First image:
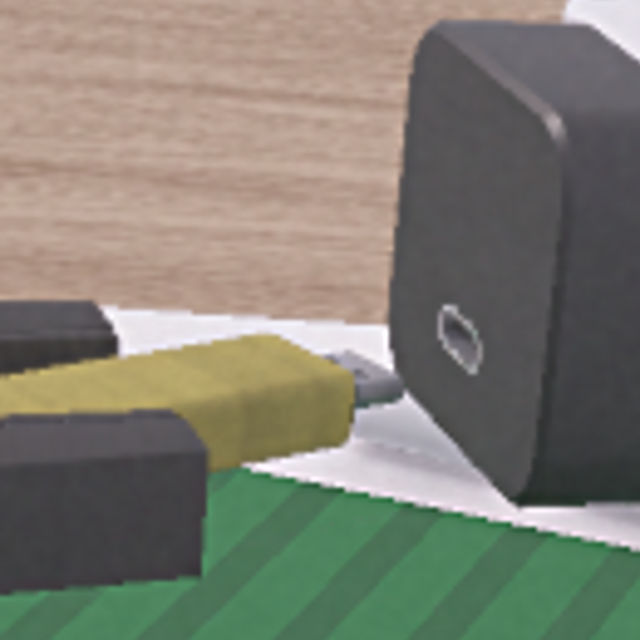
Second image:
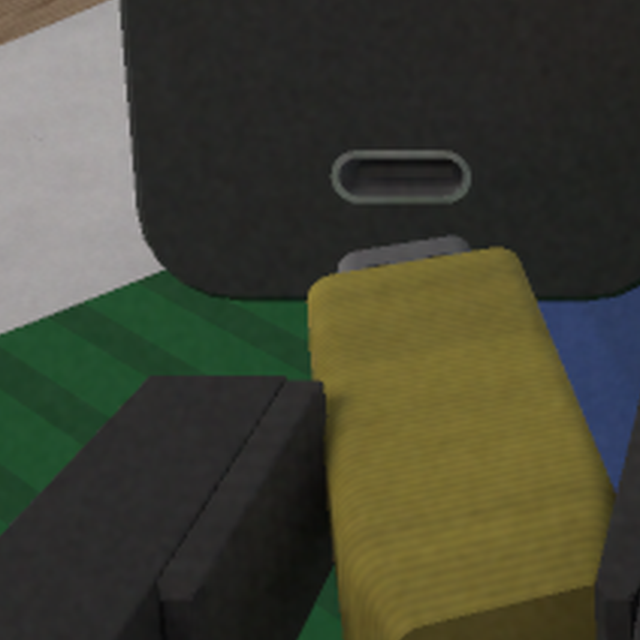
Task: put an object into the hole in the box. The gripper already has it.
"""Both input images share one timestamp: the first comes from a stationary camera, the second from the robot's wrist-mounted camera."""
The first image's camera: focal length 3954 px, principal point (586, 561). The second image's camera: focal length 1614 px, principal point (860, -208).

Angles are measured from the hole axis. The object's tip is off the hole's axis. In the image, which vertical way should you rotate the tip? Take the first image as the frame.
Down
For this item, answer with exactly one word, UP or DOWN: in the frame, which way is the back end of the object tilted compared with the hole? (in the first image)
DOWN
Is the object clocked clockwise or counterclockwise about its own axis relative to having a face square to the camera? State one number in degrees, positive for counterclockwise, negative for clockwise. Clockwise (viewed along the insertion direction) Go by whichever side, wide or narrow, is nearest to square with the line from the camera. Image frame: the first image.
-25
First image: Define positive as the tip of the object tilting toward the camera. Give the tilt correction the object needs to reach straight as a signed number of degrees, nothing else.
21
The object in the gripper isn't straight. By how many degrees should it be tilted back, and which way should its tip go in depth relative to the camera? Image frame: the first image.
21°, tip toward the camera
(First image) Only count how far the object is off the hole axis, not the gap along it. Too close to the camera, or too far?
Too close.
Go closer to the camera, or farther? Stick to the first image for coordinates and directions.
Farther.
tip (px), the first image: (374, 375)
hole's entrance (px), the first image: (460, 338)
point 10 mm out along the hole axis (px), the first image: (346, 341)
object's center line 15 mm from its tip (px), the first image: (231, 402)
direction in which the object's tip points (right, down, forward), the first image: [0.73, -0.17, 0.66]
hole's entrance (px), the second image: (401, 176)
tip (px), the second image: (404, 259)
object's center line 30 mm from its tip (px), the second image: (472, 523)
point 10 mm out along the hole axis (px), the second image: (357, 241)
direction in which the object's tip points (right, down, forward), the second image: [-0.37, -0.15, 0.92]
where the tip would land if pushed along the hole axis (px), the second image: (436, 206)
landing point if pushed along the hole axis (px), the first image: (467, 373)
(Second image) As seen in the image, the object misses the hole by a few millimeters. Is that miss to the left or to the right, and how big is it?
To the right, 2.3 mm
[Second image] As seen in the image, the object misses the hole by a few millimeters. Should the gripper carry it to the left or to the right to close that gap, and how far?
To the left, 2.3 mm
